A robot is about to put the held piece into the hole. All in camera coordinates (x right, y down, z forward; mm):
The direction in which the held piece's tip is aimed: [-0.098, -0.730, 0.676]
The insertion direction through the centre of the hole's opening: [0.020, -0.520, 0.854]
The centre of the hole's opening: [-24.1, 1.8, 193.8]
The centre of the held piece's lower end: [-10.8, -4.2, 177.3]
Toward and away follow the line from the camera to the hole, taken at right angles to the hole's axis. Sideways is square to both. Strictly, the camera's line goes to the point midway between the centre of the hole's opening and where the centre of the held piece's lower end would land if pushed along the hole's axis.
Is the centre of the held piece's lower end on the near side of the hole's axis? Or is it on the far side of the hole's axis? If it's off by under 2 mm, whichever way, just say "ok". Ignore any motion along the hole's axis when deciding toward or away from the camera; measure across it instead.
Near side

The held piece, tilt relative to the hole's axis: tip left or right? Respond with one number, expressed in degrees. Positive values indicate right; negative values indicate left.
-10

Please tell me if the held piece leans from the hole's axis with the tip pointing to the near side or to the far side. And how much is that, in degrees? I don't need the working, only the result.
Near side, 14 degrees

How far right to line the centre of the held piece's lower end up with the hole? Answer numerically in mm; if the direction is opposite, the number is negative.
-10.3
